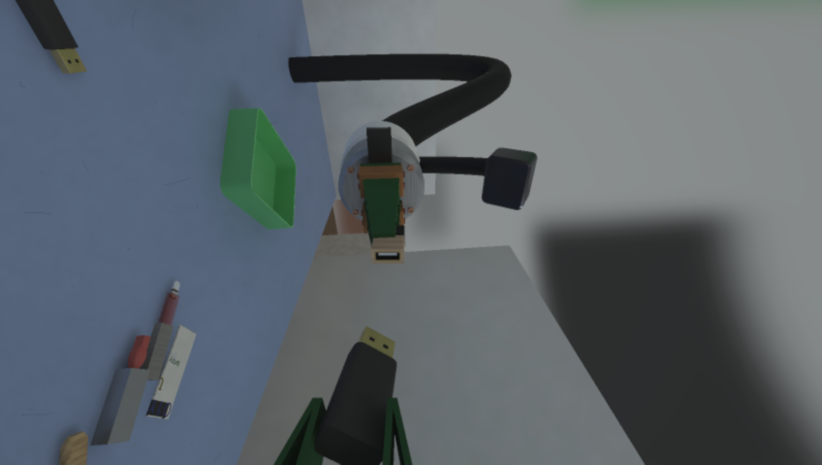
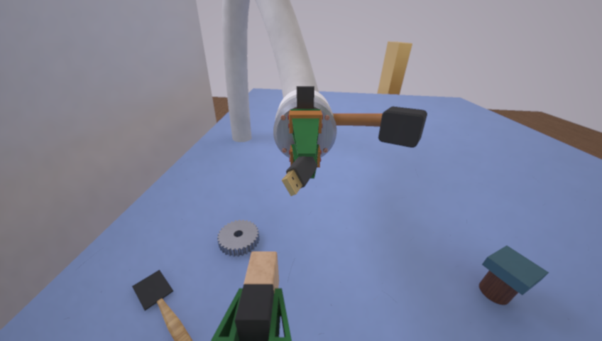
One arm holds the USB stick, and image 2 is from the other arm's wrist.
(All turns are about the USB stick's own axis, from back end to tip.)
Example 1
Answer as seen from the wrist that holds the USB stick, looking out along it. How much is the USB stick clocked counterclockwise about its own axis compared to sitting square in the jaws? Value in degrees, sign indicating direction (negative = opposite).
-30.8
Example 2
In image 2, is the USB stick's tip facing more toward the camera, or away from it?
Toward
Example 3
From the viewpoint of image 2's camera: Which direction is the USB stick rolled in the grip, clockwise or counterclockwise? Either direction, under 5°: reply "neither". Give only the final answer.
Counterclockwise
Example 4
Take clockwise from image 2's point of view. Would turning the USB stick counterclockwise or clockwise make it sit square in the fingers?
Clockwise
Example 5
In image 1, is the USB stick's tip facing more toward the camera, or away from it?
Away
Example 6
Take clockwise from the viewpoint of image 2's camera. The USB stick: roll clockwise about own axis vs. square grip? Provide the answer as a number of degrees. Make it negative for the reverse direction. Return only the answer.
-30.8
